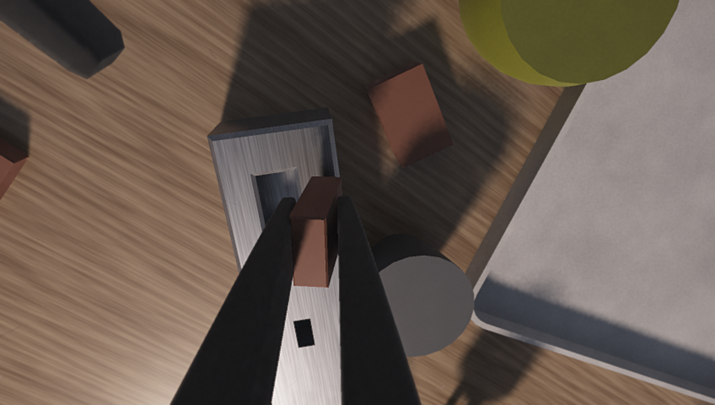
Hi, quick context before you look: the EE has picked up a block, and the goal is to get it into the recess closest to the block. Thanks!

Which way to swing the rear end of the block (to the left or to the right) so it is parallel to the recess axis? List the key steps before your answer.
Leading end at [327, 206]
30 mm back along its center line: [310, 249]
If it were straight, that would be at [333, 245]
The difference has a component of 22.7 px to the left
At about 3.79 px/mm, that's 22.7 / 3.79 = 6.0 mm
Its rear end leans asin(6.0 / 30) = 12° that way, so its leading end points to the right
Final answer: Right
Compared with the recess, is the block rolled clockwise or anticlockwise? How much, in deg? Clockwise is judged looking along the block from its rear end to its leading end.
Clockwise, 7 degrees
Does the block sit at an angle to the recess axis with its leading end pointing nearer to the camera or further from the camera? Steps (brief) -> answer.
If it were straight, the block would be seen about 20° from end-on
It's seen about 24° from end-on
Its rear end leans 24 - 20 = 4° further from the camera, so its leading end points nearer to the camera
Final answer: Nearer
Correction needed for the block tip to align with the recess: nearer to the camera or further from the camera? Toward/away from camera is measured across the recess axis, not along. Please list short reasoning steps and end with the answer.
Leading end at [327, 206], recess at [280, 208]
Gap along the axis ≈ 5.6 mm
Pushed straight in, it lands at [327, 200]
Its miss has a component of 7.2 px nearer to the camera
Scale that way ≈ 2.83 px/mm
Offset = 7.2 / 2.83 = 2.5 mm
Final answer: Further
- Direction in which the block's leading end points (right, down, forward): [0.10, -0.37, 0.92]
